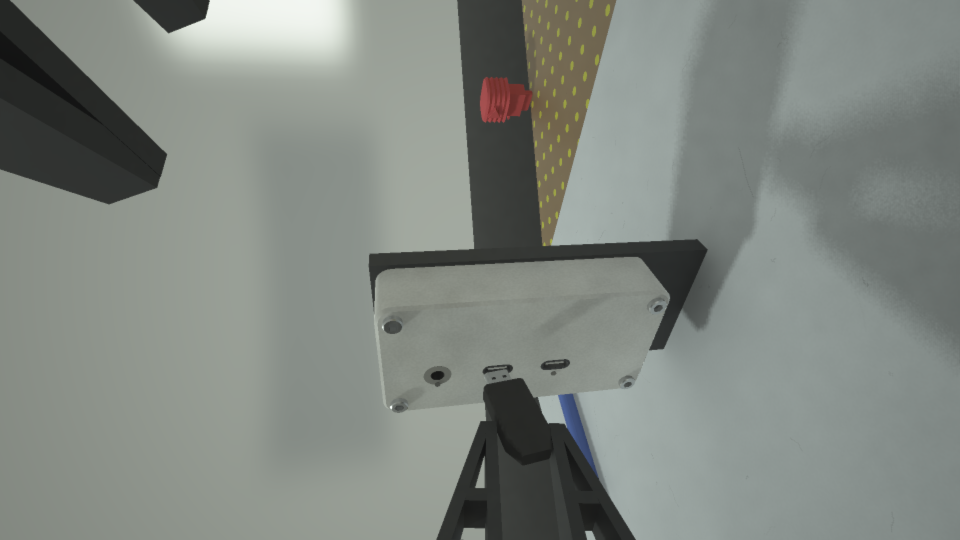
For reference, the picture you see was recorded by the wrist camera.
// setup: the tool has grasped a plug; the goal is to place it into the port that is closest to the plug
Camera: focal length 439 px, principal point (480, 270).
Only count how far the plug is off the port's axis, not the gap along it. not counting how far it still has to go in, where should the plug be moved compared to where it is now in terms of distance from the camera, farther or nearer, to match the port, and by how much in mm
farther, 3.9 mm

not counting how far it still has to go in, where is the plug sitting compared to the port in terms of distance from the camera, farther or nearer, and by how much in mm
nearer, 3.9 mm

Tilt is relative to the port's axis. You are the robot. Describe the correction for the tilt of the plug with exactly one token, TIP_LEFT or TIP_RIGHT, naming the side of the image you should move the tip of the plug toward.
TIP_RIGHT

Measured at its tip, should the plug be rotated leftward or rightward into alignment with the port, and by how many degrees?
Rightward, 9°

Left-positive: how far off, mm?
1.0 mm

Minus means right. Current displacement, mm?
1.0 mm

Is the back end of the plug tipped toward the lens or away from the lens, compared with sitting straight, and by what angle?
Toward the lens, 6°
